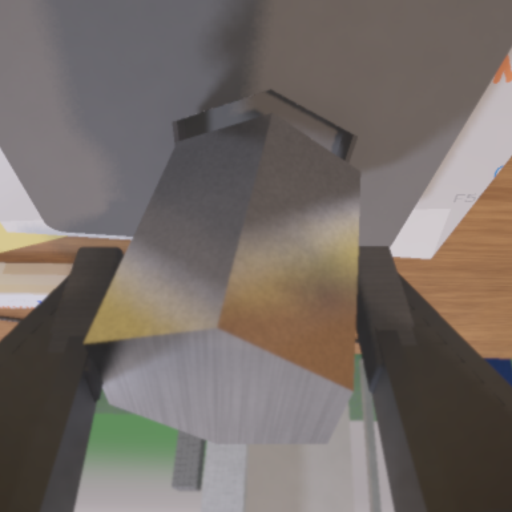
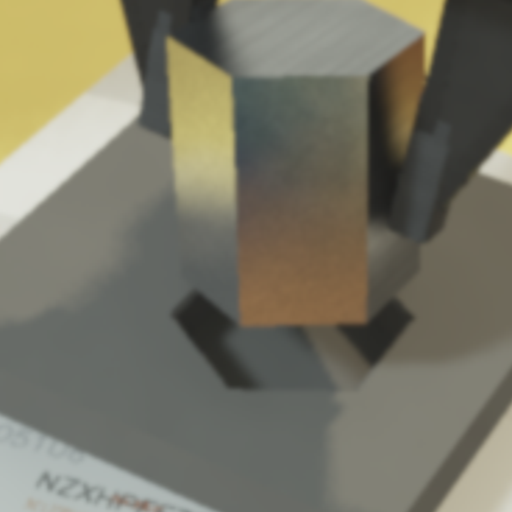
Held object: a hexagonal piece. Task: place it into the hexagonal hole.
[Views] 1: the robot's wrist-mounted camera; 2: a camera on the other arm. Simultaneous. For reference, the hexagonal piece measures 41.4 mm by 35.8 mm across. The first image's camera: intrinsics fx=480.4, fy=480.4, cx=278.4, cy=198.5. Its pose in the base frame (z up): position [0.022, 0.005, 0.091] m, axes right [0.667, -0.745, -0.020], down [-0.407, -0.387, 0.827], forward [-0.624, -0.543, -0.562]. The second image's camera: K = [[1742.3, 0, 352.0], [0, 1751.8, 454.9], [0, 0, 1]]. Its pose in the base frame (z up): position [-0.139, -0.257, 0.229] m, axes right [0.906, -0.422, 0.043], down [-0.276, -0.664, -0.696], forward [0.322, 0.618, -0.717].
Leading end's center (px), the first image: (264,194)
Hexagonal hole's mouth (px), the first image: (262,162)
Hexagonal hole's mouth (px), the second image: (292,316)
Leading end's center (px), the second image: (300,273)
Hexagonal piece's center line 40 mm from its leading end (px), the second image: (297,50)
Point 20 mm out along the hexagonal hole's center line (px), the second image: (295,226)
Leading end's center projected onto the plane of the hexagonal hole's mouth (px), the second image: (299,313)
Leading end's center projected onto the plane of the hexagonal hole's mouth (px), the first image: (266,159)
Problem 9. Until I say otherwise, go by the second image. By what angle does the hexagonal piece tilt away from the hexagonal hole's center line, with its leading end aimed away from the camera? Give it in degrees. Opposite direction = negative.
-12
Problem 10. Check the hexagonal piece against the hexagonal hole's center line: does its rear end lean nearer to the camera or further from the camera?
Further
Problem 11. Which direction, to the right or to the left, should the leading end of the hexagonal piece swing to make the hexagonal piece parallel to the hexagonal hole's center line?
Left
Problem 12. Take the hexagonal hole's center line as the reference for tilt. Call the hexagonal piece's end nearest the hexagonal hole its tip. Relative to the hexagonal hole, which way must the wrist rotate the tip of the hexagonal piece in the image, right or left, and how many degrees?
Left, 2 degrees
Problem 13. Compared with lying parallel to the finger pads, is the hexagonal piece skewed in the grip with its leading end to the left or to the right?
Right
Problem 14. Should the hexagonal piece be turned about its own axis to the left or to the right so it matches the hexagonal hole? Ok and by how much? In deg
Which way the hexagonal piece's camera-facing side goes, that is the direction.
Left, 1°
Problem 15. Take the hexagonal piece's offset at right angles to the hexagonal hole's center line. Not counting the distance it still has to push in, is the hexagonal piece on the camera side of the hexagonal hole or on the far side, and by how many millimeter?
On the far side, 0.7 mm.
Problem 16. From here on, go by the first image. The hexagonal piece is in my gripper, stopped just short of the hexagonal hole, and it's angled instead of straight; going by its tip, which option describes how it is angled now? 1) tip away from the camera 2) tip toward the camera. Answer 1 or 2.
1
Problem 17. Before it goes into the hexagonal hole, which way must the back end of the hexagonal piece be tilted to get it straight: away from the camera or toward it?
The back end must be tilted 10° away from the camera.
